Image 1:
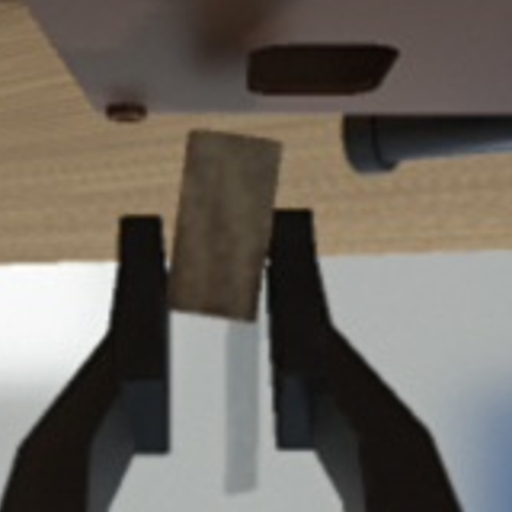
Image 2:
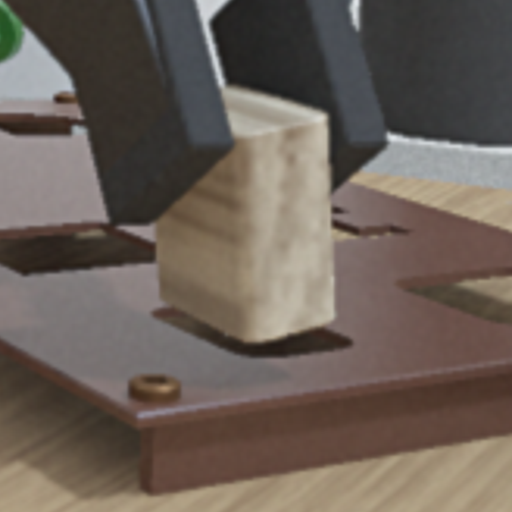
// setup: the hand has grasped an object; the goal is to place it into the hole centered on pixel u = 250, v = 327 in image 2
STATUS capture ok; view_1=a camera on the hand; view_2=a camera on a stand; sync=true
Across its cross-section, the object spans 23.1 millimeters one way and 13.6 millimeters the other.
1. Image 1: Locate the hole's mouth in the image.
[317, 72]
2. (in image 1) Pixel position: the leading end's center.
[235, 146]
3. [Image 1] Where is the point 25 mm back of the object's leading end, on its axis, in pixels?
[210, 312]
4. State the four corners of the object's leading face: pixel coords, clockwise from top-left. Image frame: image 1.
[187, 126], [285, 140], [275, 163], [192, 151]
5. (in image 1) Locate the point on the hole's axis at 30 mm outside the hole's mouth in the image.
[313, 298]
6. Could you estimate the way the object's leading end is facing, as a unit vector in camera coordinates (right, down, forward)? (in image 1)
[0.14, -0.98, -0.13]
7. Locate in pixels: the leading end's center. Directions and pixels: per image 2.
[245, 309]
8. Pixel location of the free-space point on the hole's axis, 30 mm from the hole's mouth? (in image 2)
[261, 104]
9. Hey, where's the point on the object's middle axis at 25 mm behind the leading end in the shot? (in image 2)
[233, 112]
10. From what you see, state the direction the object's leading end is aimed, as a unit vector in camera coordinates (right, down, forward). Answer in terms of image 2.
[0.06, 0.93, 0.35]
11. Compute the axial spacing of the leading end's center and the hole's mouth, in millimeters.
7.1 mm
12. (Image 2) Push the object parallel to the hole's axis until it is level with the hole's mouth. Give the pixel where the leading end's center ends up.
[242, 364]
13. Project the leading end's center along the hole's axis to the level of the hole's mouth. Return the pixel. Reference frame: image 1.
[235, 97]
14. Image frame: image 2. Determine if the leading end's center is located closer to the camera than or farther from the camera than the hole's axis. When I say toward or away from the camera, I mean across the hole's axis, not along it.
Closer
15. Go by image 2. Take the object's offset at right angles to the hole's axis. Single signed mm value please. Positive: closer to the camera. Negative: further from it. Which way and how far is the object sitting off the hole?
18.3
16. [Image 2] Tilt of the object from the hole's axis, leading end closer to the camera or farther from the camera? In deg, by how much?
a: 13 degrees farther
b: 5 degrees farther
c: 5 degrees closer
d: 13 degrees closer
b
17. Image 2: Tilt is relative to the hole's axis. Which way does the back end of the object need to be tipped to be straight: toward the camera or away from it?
The back end needs to be tipped away from the camera.
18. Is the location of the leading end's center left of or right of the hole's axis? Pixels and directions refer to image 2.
Left
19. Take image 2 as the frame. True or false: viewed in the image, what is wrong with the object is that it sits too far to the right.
False
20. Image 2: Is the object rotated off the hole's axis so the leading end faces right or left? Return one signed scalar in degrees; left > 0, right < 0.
-6
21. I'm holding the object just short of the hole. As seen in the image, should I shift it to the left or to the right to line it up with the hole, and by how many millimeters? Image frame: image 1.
To the right, 11.5 mm
